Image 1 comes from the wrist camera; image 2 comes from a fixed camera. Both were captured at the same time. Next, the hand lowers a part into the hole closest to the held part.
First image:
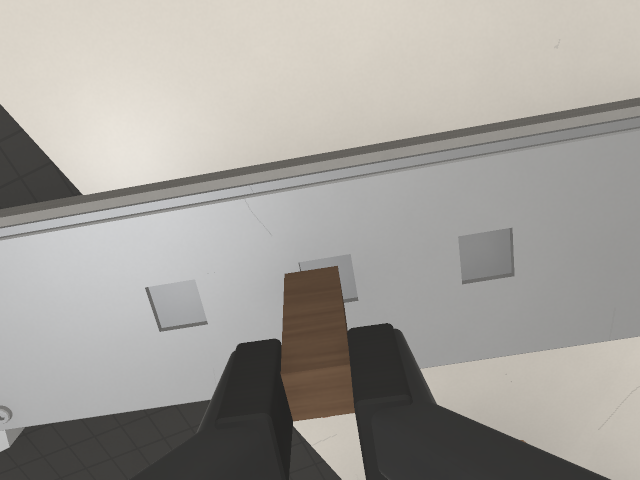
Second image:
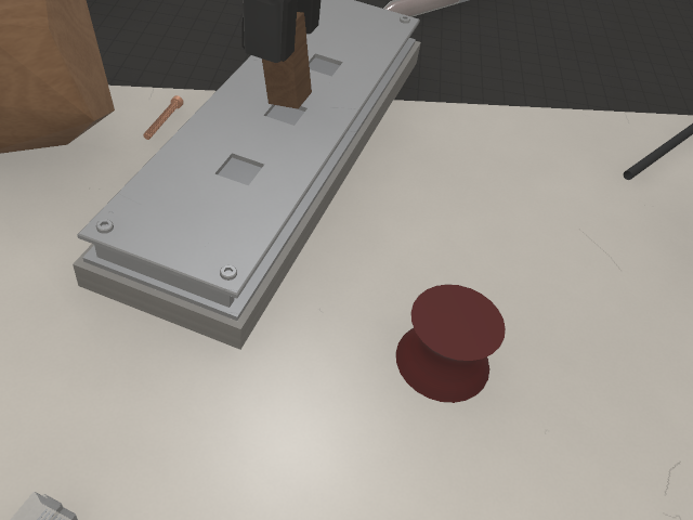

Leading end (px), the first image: (315, 291)
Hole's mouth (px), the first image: (328, 281)
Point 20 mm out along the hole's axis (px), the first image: (330, 326)
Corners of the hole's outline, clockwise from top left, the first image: (298, 262), (350, 253), (358, 300), (308, 308)
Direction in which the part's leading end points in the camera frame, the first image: [-0.04, -0.50, 0.86]
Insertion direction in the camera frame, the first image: [0.00, -0.35, 0.94]
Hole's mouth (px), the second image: (285, 111)
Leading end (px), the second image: (290, 98)
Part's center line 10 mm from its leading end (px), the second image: (287, 72)
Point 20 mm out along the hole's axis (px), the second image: (288, 62)
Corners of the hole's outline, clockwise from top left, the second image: (277, 98), (307, 108), (294, 125), (263, 115)
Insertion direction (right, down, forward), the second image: [-0.12, 0.67, 0.73]
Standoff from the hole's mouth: 4 mm
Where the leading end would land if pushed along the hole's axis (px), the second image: (289, 107)
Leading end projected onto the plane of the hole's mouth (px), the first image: (315, 283)

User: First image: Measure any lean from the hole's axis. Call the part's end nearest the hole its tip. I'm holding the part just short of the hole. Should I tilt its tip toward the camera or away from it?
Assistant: Away from the camera.

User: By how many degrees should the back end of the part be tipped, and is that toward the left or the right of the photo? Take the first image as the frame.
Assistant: 2°, toward the left.

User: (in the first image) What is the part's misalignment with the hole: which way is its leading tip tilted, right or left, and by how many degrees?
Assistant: Left, 2 degrees

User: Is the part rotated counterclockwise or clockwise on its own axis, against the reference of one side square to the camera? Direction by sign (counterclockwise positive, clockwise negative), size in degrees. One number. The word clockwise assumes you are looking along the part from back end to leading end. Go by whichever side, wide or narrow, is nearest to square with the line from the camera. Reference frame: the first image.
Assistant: 7

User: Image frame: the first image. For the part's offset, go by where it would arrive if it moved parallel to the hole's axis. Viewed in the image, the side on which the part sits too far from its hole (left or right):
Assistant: Left

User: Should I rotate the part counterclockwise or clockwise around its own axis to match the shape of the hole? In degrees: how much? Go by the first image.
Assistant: 1 deg counterclockwise

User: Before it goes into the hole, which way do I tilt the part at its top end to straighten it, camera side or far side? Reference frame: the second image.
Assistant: Camera side

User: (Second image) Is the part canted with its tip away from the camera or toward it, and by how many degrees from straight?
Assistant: Tip toward the camera, 3°
